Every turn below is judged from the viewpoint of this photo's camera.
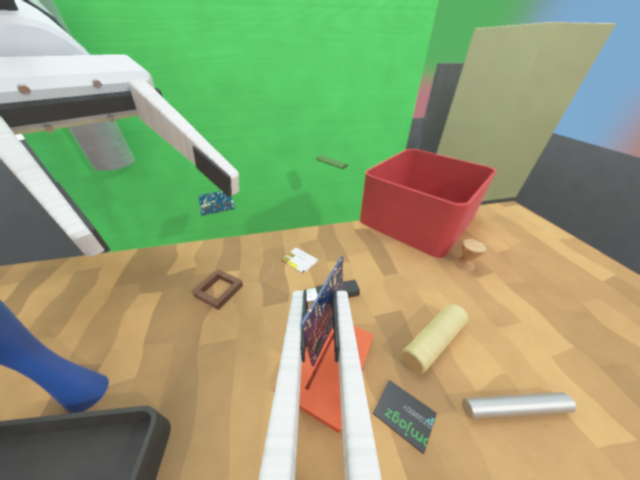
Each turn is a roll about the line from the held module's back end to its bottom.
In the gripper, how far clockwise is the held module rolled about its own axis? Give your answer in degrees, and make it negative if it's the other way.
28
